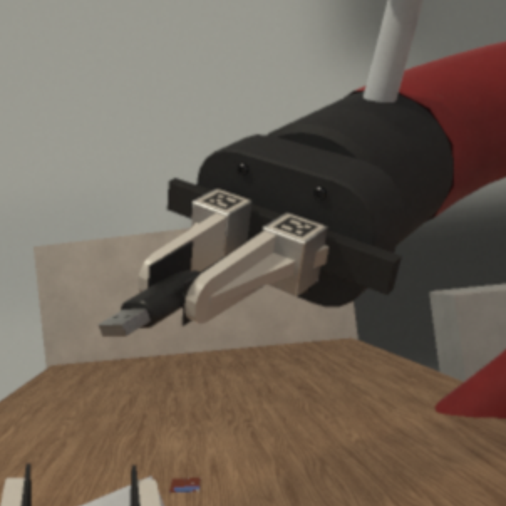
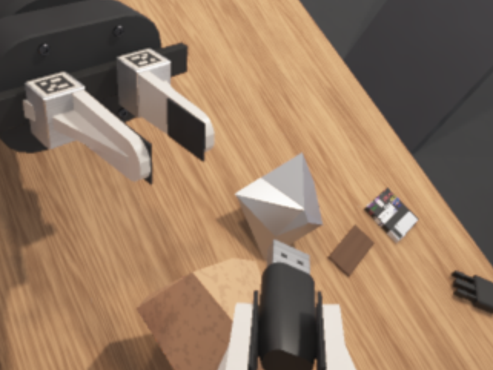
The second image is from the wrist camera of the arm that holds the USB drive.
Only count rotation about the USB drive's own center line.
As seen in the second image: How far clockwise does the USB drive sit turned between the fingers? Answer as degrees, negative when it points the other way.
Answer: 27.8
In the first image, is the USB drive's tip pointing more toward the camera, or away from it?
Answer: toward
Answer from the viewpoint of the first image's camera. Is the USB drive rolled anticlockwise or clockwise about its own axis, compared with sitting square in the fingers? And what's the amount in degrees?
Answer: anticlockwise, 27.8°
